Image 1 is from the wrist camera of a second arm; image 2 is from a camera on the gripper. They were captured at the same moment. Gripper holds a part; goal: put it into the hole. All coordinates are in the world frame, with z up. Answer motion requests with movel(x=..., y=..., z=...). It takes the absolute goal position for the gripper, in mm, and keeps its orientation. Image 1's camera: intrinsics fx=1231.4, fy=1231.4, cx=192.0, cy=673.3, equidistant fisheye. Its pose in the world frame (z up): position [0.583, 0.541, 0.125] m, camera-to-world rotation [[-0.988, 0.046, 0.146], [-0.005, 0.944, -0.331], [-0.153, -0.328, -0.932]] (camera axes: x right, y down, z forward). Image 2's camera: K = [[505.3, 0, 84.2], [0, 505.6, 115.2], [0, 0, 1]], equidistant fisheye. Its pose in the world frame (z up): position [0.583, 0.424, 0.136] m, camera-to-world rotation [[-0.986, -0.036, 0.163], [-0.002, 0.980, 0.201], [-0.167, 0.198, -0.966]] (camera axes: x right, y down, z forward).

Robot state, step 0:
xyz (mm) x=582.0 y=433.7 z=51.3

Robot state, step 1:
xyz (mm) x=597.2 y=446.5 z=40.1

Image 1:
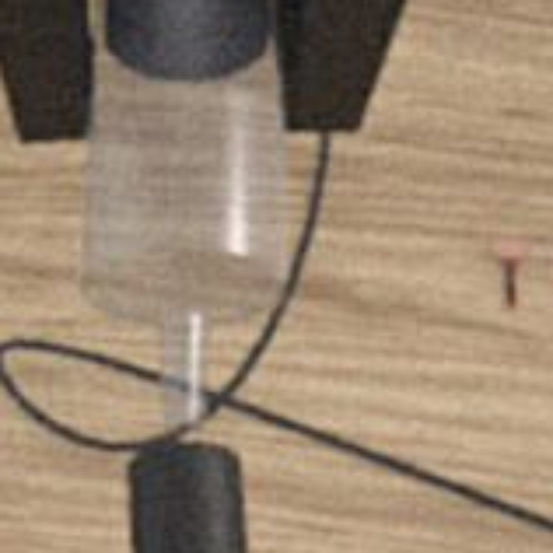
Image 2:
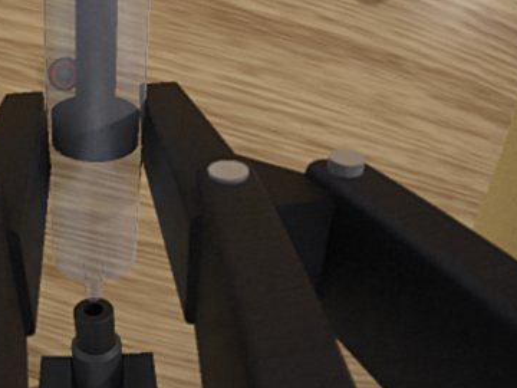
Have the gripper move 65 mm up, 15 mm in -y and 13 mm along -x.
movel(x=584.2, y=431.5, z=105.1)
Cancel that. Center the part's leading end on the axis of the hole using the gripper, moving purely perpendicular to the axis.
movel(x=597.2, y=446.7, z=41.3)
